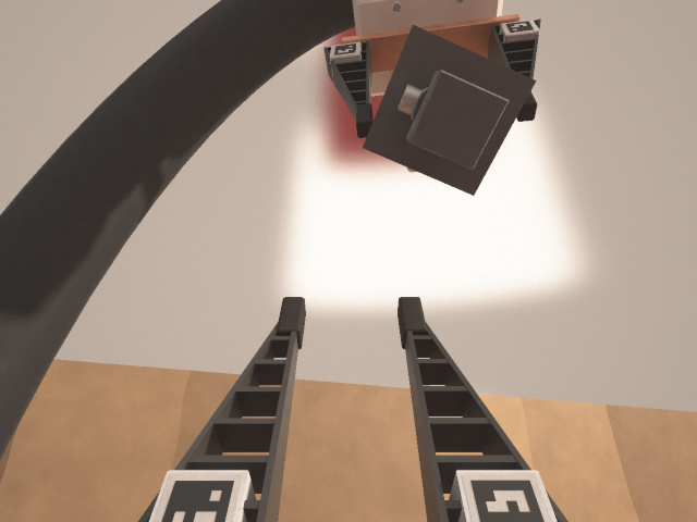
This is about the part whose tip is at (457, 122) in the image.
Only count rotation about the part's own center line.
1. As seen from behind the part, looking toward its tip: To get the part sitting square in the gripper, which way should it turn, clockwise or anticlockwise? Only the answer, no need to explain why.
clockwise

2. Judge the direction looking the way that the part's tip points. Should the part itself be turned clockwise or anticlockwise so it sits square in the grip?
clockwise

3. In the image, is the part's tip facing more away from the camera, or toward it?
toward

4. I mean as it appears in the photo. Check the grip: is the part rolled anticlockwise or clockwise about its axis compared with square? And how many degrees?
28° clockwise
